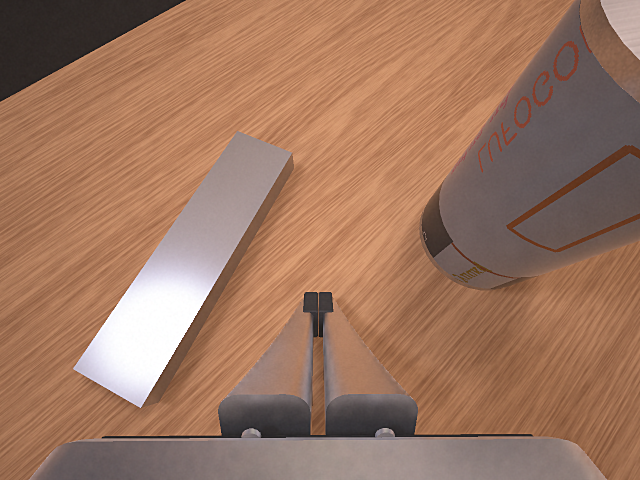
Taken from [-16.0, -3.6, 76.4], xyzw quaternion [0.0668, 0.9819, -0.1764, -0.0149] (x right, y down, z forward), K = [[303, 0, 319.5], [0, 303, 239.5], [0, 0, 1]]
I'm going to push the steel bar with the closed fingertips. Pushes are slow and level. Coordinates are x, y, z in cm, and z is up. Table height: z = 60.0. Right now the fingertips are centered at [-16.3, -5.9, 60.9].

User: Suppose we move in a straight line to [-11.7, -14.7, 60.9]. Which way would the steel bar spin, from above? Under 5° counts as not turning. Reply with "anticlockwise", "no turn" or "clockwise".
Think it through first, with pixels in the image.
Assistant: The push goes from [318, 304] to [221, 167].
In the image, it goes mostly up.
The center of mass is at [202, 251].
The push's line passes right of the center of mass.
Pushing up, right of the center of mass, turns it counterclockwise.
Answer: anticlockwise

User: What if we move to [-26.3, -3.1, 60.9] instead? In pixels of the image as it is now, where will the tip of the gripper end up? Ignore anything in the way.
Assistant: [526, 332]

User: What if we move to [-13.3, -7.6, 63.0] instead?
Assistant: [248, 268]

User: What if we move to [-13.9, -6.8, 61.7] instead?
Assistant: [266, 289]

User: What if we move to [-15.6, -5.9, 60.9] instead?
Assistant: [304, 305]

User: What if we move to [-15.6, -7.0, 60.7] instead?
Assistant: [301, 285]

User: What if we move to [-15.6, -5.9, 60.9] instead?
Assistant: [303, 306]
